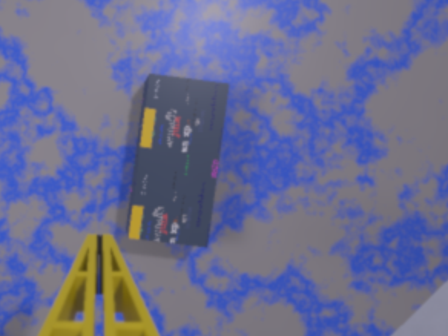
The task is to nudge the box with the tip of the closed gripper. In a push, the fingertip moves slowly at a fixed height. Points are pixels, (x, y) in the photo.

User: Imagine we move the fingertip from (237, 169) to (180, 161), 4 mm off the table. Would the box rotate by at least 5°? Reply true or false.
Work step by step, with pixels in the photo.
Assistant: In the photo, it goes mostly left.
The center of mass is at (174, 160).
The push's line passes through the center of mass.
Pushing left, through the center of mass, slides it with almost no turn.
Answer: false
